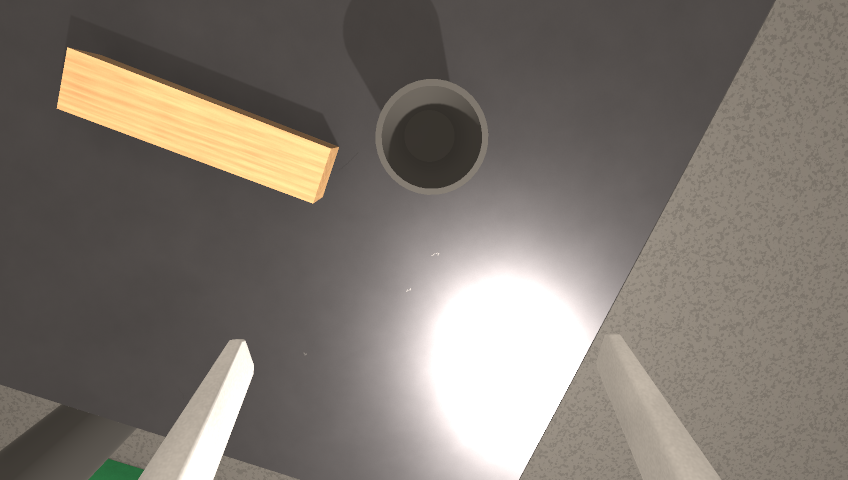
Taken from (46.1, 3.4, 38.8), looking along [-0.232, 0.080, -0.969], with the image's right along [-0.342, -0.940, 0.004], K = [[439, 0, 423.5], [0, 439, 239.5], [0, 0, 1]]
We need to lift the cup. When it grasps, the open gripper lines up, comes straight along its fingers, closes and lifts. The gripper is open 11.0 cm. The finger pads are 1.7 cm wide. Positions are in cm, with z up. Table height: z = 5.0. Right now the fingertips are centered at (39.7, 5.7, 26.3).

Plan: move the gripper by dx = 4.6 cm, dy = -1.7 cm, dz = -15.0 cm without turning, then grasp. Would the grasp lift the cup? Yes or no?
Yes
